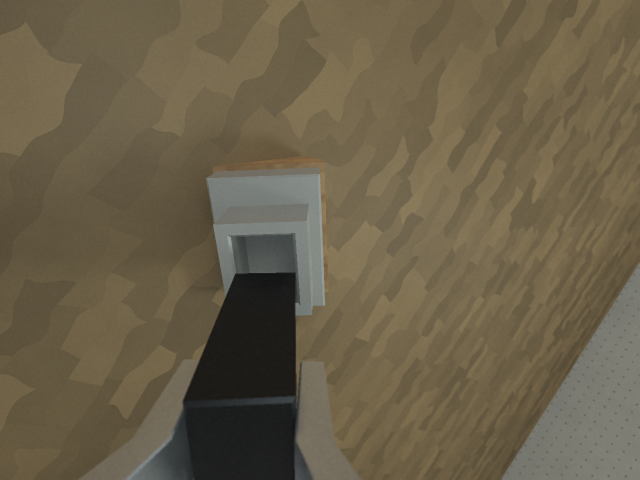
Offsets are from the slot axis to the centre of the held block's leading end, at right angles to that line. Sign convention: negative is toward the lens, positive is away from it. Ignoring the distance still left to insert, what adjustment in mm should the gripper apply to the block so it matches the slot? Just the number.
-12.9
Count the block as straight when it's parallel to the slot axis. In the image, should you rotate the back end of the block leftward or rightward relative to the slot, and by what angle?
Leftward, 3°
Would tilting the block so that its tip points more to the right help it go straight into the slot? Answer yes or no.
yes
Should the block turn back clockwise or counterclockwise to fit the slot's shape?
counterclockwise
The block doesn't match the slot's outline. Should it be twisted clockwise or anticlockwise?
anticlockwise
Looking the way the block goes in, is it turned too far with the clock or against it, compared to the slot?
With it
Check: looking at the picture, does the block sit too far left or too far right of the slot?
Too far right
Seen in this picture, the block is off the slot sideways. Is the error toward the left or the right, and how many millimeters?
Toward the right, 4.5 mm
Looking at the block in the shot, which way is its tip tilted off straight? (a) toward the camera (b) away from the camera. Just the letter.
b
